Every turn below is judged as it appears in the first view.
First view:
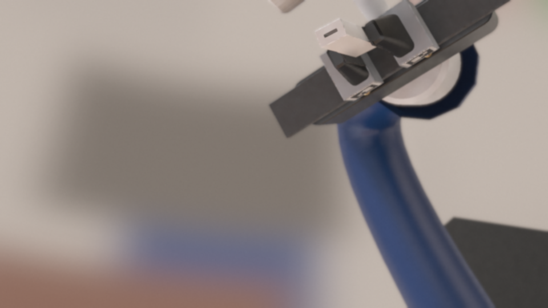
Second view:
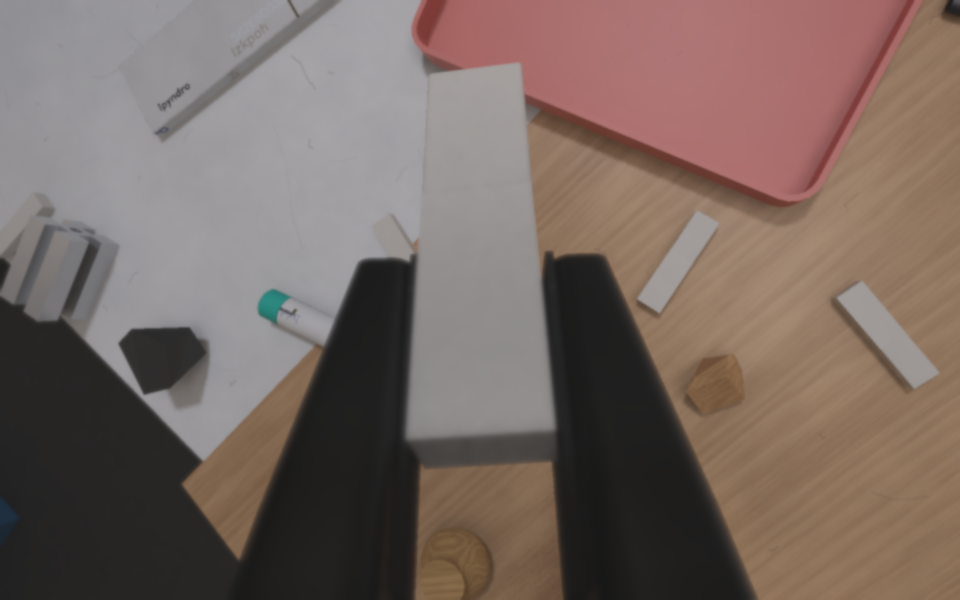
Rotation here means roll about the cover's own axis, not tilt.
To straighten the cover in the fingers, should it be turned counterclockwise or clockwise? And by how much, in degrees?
counterclockwise, 7°
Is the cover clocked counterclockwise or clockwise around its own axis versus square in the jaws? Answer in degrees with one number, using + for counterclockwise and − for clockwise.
-7
